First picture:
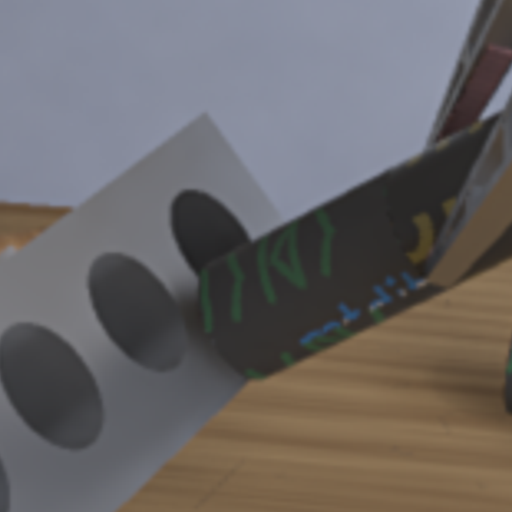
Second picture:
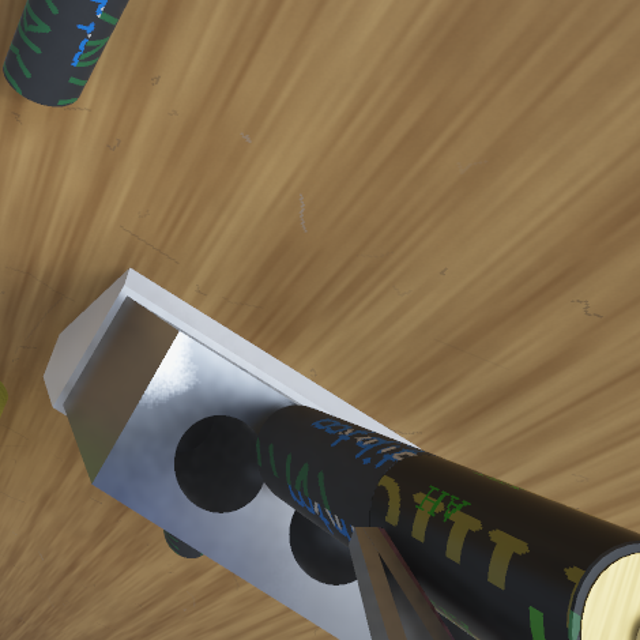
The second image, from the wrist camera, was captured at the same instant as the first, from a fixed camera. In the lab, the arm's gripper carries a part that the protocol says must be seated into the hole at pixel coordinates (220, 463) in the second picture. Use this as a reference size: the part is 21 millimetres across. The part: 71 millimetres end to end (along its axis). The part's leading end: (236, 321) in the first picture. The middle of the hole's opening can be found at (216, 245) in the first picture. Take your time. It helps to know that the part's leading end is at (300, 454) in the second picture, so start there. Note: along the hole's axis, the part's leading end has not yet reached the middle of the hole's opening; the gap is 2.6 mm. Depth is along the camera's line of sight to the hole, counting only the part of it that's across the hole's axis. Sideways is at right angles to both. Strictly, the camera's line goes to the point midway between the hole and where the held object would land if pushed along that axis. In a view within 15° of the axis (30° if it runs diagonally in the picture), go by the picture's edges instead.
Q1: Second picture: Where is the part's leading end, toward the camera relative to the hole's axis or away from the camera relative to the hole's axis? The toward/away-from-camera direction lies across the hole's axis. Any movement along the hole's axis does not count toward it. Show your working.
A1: The second picture: tip at (300, 454), hole at (220, 463)
The first picture: tip at (236, 321), hole at (216, 245)
Let g be the gap along the axis, d the offset away from the second picture's camera, and s the offset downward in the second picture
s ≈ -13.8 mm
In the second picture it looks 9.3 mm out along the axis: 0.5 g + 0.86 d + 0.08 s = 9.3
In the first picture it looks -4.4 mm out along the axis: 0.85 g - 0.52 d + 0.08 s = -4.4
Solving: g = 2.6 mm, d = 10.6 mm
Answer: Away

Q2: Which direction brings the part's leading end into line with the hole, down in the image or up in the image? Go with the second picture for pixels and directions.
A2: Down

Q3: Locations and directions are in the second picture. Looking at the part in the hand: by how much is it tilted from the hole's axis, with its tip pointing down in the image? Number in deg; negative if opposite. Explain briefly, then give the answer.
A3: Tip at (300, 454)
50 mm back along its center line: (498, 561)
If it were straight, that would be at (491, 609)
The difference has a component of 40.5 px up in the image
At about 7.16 px/mm, that's 40.5 / 7.16 = 5.7 mm
Its tail end leans asin(5.7 / 50) = 7° that way, so its tip points down in the image
Answer: 7
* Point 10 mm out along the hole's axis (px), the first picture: (257, 215)
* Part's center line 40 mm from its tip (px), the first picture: (435, 221)
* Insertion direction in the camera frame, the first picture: [-0.69, 0.40, 0.61]
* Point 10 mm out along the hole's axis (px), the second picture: (239, 485)
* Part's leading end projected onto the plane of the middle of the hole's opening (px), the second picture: (294, 449)
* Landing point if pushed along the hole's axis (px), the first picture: (225, 329)

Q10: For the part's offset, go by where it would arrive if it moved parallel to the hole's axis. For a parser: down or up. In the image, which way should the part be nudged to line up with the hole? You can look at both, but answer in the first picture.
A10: up

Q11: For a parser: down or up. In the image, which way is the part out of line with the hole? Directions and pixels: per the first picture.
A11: down
